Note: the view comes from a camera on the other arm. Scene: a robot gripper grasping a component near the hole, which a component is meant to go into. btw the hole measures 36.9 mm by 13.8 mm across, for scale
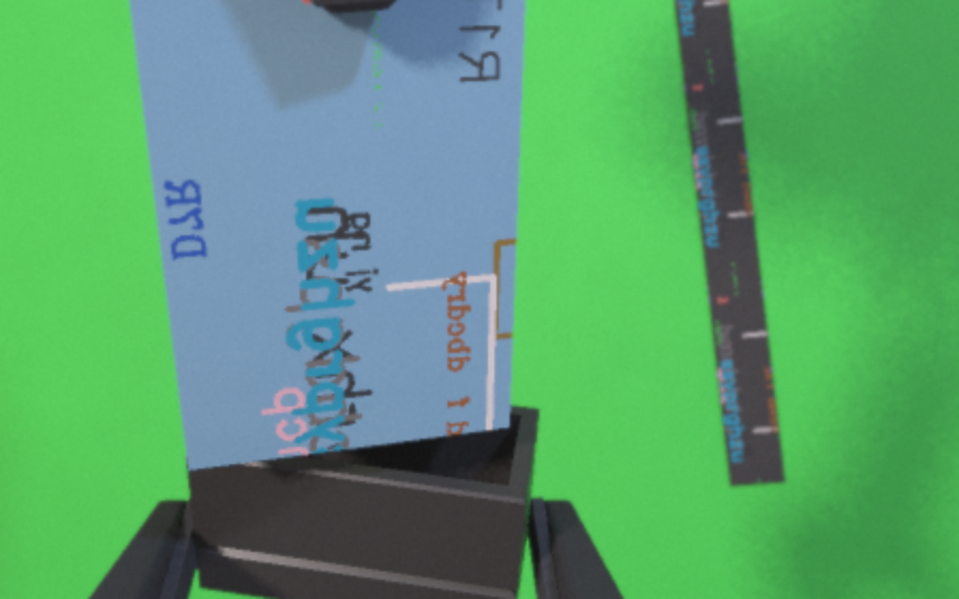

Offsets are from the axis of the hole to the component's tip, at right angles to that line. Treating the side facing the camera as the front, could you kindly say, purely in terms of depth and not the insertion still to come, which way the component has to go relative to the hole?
Toward the back

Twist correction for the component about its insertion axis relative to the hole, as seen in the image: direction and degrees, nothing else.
clockwise 22°

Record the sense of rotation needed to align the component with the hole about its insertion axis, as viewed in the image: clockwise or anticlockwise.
clockwise

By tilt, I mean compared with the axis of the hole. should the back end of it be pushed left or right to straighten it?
right

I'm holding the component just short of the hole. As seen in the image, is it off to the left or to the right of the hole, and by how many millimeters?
To the left, 2.8 mm

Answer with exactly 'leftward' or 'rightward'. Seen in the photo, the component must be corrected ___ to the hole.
rightward

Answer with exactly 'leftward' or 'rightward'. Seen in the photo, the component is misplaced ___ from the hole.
leftward

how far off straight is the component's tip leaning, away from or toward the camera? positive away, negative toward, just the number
-3°
